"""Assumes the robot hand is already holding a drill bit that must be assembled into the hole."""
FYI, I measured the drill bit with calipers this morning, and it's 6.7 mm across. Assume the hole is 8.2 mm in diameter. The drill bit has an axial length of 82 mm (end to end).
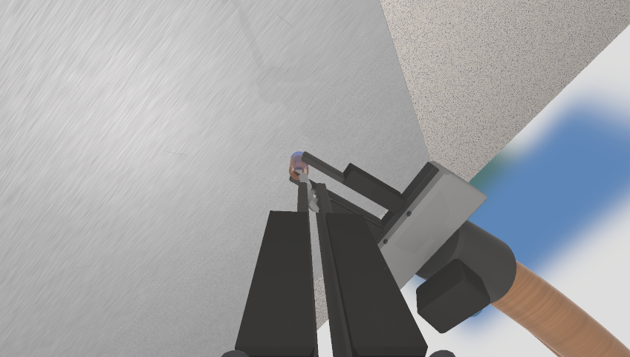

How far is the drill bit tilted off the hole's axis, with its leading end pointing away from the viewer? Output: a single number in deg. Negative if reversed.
14
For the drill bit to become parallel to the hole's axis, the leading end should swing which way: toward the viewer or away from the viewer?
toward
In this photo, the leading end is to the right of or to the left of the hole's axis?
right
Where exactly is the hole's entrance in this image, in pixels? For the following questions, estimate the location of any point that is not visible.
[298, 171]
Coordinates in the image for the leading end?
[303, 176]
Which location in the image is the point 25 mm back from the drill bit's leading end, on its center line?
[305, 183]
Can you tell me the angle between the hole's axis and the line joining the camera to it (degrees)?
23
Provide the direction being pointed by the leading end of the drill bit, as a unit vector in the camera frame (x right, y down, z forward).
[-0.11, -0.19, 0.98]
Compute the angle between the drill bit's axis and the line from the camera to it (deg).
11
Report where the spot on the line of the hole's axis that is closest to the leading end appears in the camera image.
[298, 176]
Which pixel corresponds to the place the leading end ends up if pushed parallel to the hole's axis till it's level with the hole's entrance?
[303, 171]
